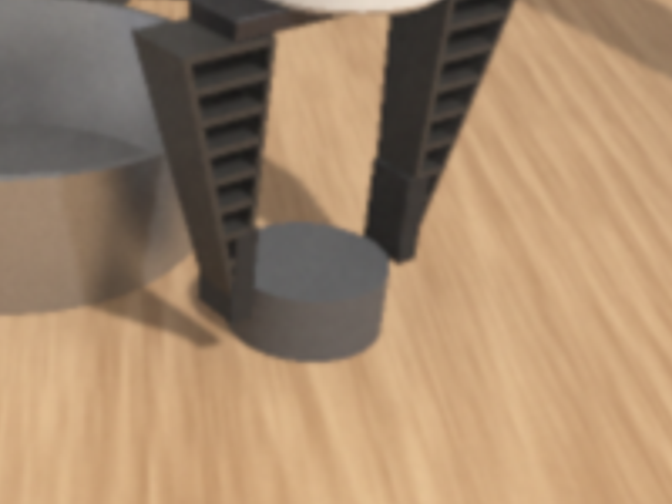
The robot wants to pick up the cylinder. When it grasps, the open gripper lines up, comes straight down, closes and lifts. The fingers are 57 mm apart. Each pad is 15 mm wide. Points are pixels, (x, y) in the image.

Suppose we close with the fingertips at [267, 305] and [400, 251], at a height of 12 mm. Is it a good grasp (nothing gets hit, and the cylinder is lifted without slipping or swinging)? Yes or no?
No
